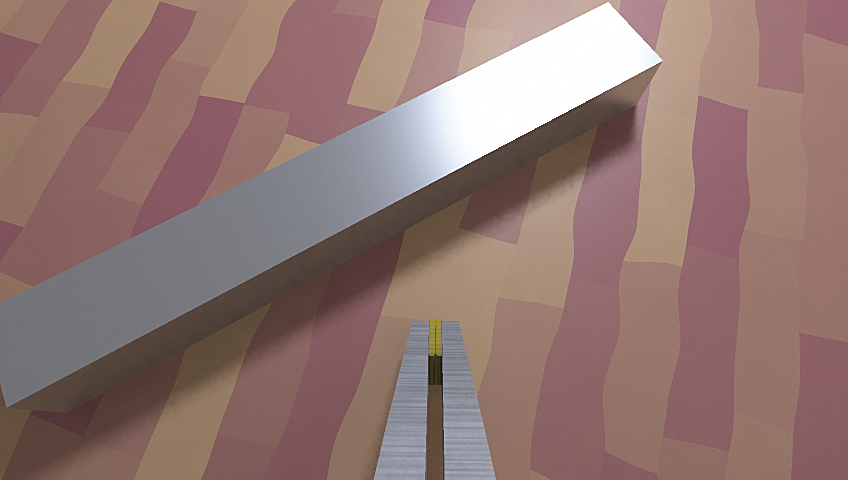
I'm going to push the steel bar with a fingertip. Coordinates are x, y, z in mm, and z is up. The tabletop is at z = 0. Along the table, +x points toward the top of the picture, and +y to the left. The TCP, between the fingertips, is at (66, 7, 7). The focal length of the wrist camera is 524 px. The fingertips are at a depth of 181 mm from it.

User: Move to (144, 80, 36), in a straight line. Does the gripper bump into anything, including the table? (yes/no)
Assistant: yes
